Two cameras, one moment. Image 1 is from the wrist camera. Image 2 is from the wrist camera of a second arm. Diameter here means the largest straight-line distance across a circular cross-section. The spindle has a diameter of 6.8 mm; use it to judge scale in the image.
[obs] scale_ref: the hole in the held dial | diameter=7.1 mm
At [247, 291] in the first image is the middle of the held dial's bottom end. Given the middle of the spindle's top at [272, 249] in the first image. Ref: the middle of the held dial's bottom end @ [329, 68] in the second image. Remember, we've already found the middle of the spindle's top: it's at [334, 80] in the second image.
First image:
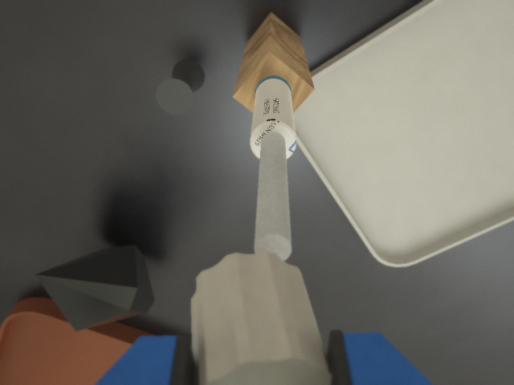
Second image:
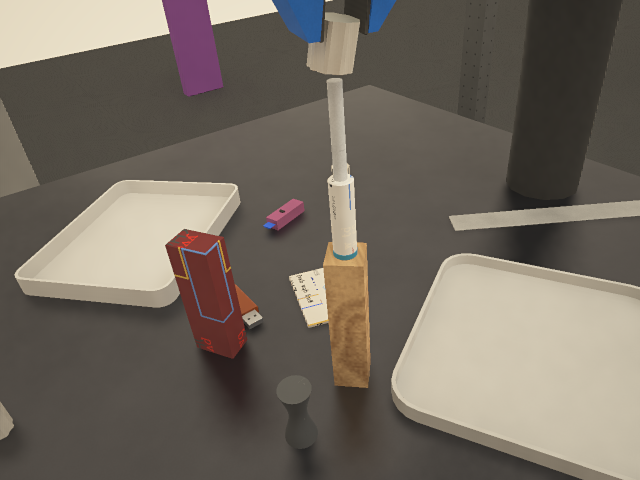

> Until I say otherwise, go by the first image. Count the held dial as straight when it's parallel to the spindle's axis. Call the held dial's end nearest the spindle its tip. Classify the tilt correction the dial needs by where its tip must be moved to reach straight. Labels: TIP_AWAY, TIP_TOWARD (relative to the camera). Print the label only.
TIP_AWAY
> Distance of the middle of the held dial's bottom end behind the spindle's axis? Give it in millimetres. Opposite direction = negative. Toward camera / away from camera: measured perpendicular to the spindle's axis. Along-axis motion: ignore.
4.2
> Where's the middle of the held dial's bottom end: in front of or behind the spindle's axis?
behind
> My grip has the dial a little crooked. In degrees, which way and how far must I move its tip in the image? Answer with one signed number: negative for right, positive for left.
-10°
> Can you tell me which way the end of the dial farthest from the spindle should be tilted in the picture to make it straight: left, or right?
Left
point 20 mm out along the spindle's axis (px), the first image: [272, 335]
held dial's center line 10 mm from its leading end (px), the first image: [255, 339]
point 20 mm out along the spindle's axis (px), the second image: [331, 31]
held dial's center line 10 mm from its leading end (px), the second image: [333, 43]
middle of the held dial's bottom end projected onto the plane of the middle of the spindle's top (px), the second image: [330, 84]
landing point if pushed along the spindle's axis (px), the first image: [249, 266]
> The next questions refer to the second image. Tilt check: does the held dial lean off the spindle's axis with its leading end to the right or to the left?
left
